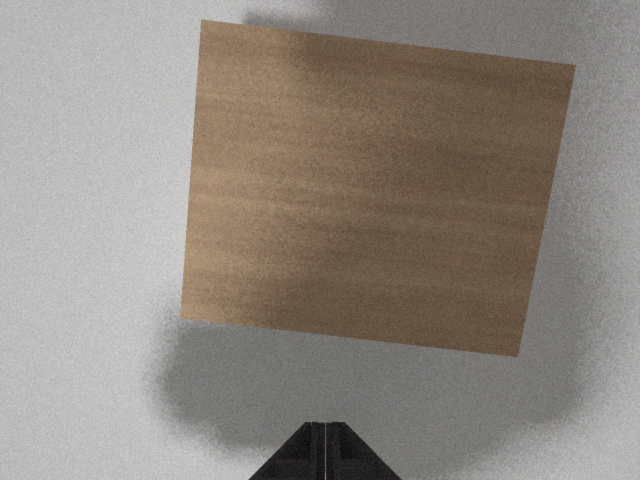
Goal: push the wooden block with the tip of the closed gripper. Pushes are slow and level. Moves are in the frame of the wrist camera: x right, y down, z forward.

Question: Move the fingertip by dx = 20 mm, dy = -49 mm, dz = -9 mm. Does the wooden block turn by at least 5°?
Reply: Yes.

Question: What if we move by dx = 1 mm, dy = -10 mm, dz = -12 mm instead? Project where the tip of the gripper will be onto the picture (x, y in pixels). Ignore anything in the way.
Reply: (328, 430)
